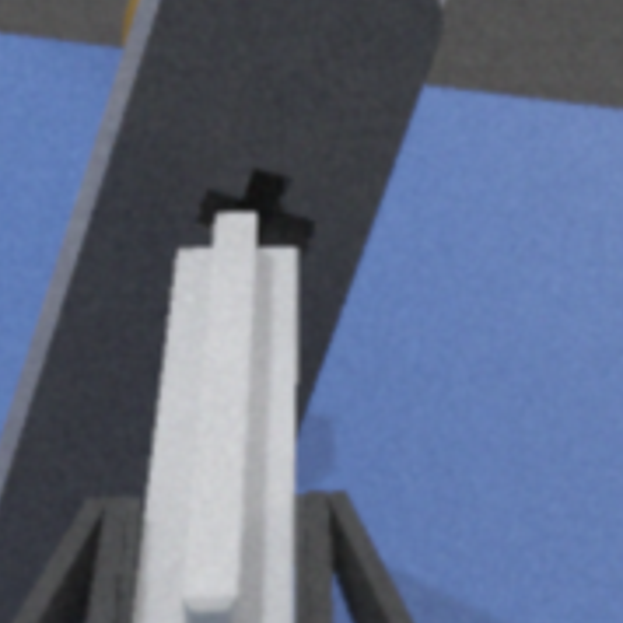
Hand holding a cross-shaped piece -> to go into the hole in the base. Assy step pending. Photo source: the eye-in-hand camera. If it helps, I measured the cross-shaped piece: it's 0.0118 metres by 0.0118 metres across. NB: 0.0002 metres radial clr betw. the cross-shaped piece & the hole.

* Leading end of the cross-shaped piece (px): (237, 261)
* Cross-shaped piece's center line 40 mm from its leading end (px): (217, 568)
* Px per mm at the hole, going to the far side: 8.5
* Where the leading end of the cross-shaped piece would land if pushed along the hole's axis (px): (243, 218)
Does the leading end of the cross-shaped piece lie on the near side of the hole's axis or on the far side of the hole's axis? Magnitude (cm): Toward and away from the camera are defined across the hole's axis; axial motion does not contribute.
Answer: Near side, 0.05 cm
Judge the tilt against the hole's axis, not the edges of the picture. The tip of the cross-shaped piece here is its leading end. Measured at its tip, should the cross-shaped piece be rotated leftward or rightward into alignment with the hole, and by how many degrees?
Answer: Rightward, 2°
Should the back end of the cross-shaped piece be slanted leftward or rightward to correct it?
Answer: It should be slanted leftward.
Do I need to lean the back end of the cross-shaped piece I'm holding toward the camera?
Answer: Yes.
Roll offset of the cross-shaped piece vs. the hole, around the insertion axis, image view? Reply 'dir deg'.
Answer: ccw 18
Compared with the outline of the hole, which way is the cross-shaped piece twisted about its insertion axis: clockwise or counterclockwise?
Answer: It's twisted counterclockwise.
